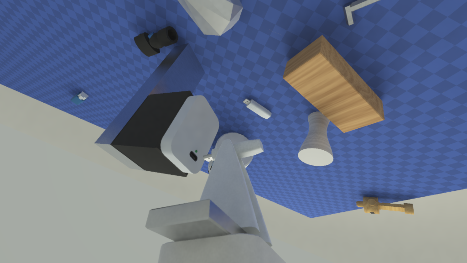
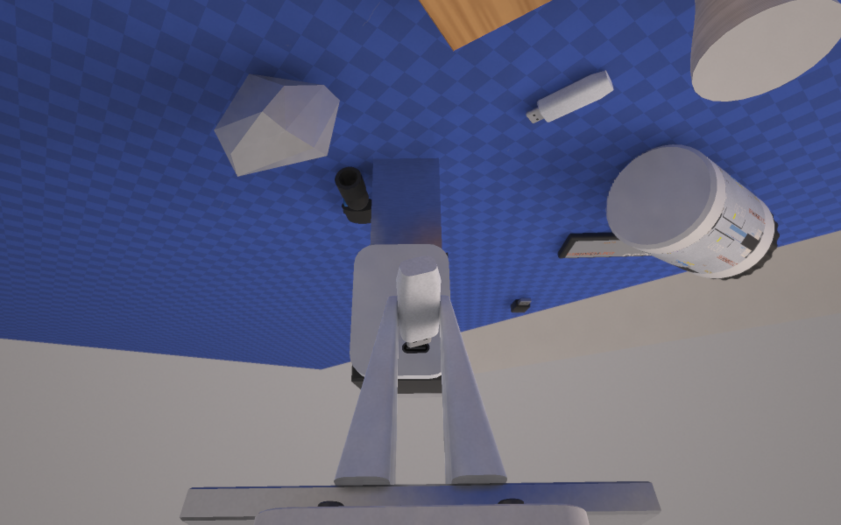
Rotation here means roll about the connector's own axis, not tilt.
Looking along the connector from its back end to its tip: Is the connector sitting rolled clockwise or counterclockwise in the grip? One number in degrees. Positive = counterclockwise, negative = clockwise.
16
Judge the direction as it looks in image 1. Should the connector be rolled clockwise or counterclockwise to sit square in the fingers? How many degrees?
clockwise, 16 deg
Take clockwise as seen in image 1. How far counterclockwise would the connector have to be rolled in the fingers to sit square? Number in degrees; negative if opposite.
-16
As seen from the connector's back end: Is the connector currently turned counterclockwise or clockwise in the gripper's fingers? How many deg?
counterclockwise, 16 deg
